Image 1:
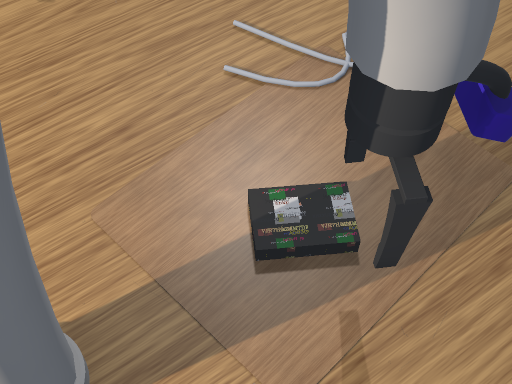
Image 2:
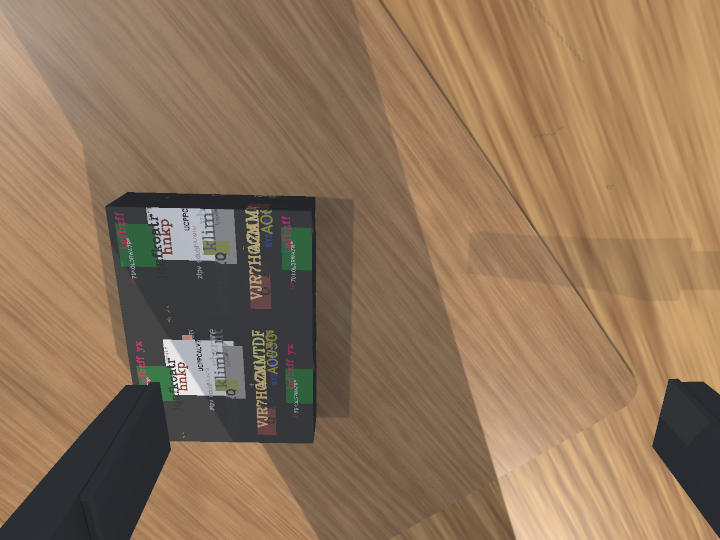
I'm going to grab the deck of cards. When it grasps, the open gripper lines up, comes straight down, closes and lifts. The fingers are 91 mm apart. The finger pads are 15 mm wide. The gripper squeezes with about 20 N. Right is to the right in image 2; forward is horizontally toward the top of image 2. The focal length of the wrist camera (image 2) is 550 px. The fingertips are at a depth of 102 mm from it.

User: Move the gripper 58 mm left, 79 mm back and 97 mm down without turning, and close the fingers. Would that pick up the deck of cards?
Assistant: Yes

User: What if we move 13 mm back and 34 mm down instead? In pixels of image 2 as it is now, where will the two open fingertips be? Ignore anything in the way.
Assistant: (217, 372) and (579, 370)

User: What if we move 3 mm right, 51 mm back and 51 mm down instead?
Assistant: (253, 448) and (550, 446)

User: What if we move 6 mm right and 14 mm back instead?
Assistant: (206, 476) and (673, 473)

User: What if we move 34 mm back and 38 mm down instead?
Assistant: (228, 431) and (561, 429)

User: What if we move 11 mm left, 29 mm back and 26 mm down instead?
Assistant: (169, 448) and (536, 445)

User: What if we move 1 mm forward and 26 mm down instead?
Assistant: (202, 338) and (601, 336)

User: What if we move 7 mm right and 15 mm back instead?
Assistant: (210, 477) and (676, 474)
